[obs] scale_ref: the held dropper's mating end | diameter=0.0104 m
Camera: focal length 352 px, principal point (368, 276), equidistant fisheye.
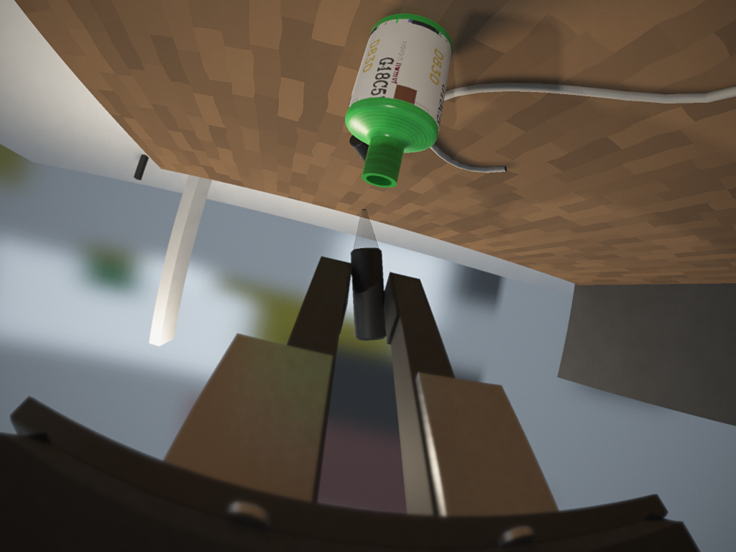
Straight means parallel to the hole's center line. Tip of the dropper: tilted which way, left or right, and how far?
16° to the left
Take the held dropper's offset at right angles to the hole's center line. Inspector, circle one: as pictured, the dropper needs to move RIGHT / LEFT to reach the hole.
Right
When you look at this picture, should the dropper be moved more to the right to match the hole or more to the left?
right
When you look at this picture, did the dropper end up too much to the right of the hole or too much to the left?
left
